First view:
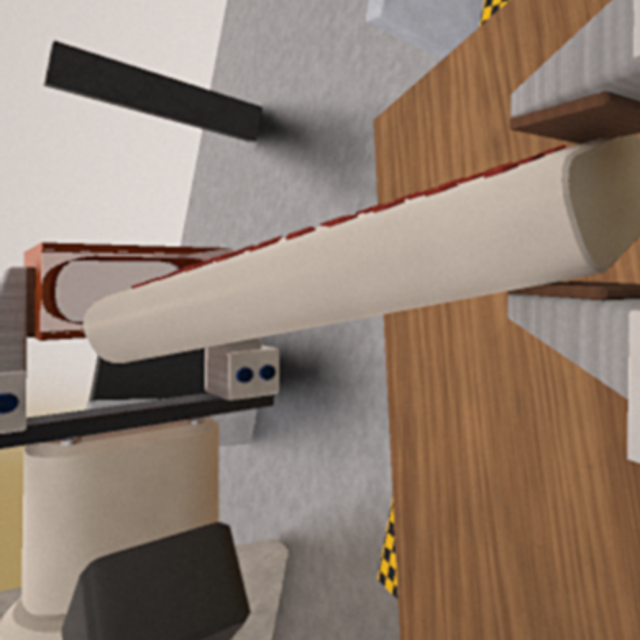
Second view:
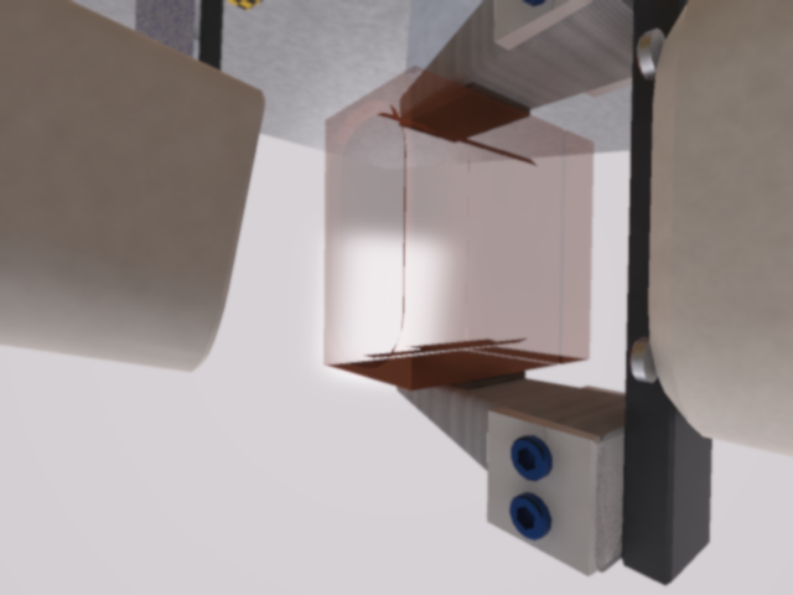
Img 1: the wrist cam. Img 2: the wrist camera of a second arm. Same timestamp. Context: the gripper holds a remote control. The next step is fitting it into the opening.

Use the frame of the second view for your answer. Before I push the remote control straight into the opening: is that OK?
No. Tilt the remote control's rear end 12.4° toward the bottom of the picture and 10.4° to the near side, pivoting on its tip. Roll it 21.2° clockwise, as seen from its rear end. Move the remote control 6.1 mm to the far side. Then push it straight in.

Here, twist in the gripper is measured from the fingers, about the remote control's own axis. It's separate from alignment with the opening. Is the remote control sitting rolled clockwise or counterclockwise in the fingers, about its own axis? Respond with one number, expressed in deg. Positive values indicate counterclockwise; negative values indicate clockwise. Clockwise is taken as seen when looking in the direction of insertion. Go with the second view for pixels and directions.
19.3
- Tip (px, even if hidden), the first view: [164, 310]
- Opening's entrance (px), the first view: [146, 289]
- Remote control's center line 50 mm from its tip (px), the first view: [274, 281]
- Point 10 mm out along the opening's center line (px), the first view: [154, 289]
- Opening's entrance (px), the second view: [361, 237]
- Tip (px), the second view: [231, 223]
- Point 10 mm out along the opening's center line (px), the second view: [311, 232]
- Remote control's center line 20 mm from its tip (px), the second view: [49, 166]
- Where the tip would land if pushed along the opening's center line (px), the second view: [380, 238]
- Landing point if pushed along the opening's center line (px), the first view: [143, 309]

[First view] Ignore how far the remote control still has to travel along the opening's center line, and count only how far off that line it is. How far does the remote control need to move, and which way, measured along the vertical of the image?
6.1 mm toward the top

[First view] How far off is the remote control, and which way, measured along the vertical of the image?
6.1 mm toward the bottom
